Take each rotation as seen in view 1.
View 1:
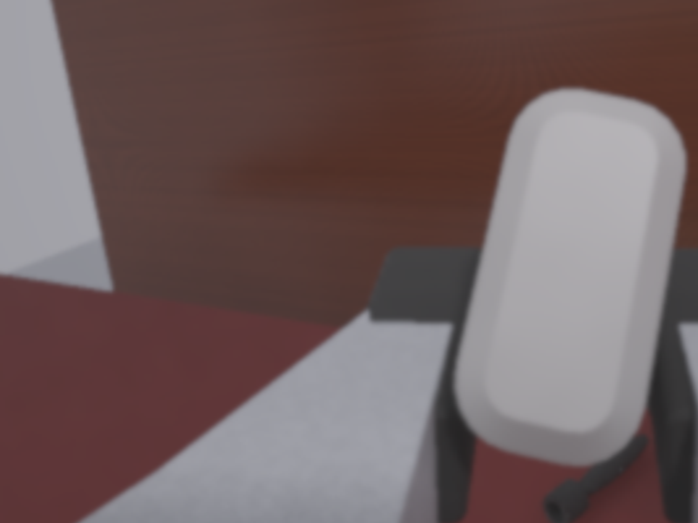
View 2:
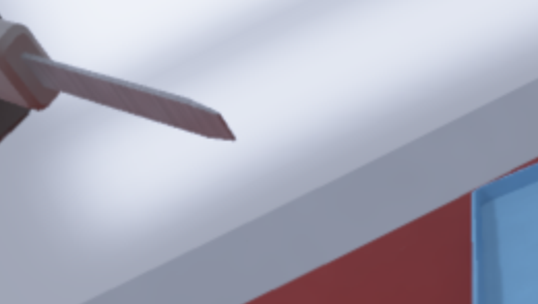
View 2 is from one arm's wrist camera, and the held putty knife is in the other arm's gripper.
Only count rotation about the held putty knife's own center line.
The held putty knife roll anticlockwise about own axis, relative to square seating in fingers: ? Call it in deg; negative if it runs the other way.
-12
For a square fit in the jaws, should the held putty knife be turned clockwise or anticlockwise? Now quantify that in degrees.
Anticlockwise, 12 deg
